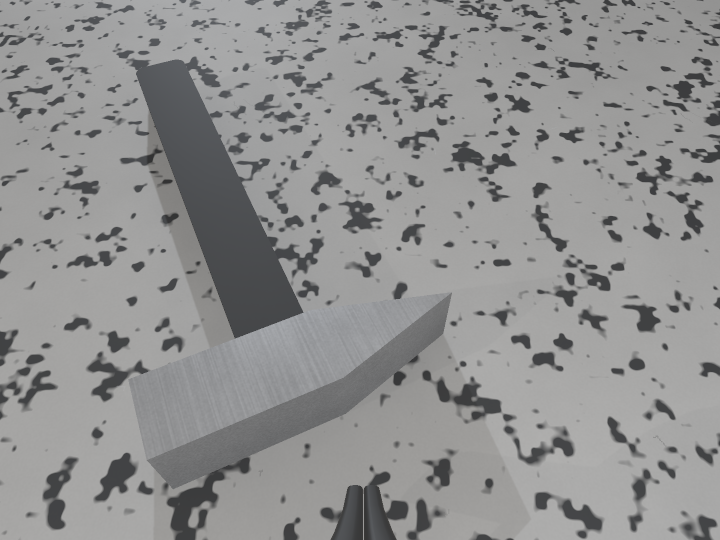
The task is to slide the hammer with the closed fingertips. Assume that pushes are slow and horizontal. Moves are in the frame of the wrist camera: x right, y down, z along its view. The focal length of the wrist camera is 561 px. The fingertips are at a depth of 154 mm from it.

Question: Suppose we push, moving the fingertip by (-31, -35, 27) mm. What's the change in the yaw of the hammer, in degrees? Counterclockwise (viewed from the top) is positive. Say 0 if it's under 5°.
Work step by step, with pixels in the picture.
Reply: The push goes from (363, 500) to (268, 358).
In the picture, it goes mostly up.
The center of mass is at (271, 357).
The push's line passes through the center of mass.
Pushing up, through the center of mass, slides it with almost no turn.
Answer: 0

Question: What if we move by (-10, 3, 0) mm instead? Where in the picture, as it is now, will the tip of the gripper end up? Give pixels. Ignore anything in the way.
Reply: (328, 512)

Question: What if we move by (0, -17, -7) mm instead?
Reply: (363, 445)
